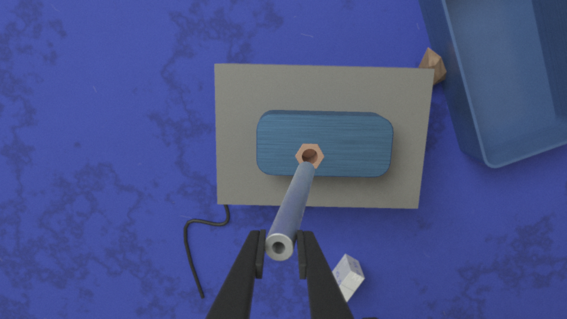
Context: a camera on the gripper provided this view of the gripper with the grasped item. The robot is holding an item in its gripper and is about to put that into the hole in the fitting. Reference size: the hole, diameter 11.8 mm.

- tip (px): [306, 170]
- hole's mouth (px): [309, 156]
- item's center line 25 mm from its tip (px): [301, 182]
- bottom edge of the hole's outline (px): [309, 164]
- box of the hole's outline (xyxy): [301, 148, 317, 164]
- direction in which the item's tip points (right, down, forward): [0.15, -0.25, 0.96]
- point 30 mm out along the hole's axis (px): [312, 167]

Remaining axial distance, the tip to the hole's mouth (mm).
Hard to tell from nearly end-on: probably 22 to 51 mm. A look from the side would help.
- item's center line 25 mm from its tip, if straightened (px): [308, 182]
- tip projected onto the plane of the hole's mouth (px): [302, 153]

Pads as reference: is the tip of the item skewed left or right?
right

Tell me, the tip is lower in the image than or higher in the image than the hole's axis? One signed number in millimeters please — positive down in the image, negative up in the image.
-2.1

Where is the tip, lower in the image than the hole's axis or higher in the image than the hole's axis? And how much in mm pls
2.1 mm higher

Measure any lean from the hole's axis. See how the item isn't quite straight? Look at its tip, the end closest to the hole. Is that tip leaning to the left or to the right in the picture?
Right

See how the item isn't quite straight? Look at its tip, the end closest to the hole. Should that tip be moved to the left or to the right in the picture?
Left
